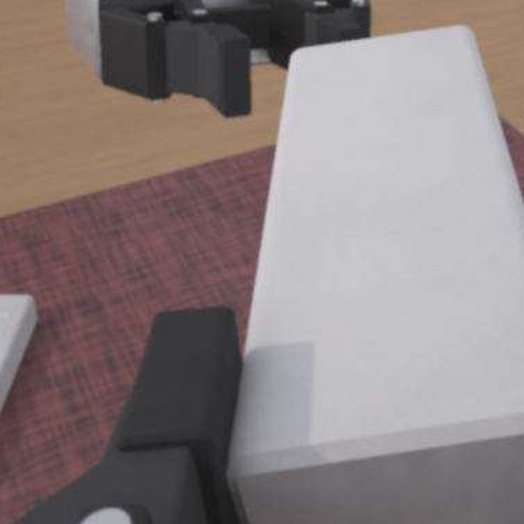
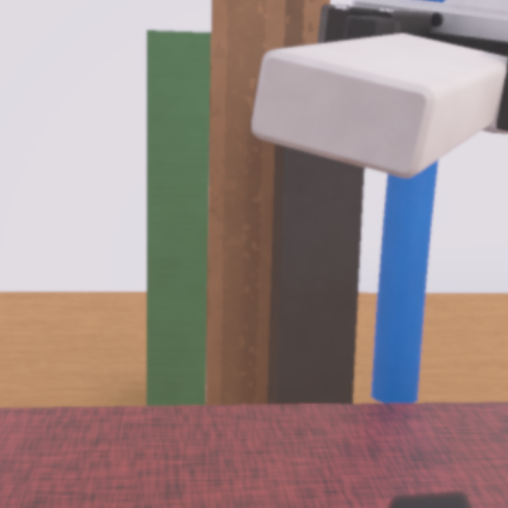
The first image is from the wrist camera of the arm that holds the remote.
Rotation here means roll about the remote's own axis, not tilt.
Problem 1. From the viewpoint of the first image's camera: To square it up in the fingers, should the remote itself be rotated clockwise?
Yes
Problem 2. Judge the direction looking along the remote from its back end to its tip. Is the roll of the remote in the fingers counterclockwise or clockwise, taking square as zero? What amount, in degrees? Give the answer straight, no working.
Counterclockwise, 5 degrees
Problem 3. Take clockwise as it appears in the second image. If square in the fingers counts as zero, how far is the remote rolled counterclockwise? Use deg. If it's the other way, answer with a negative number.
-5
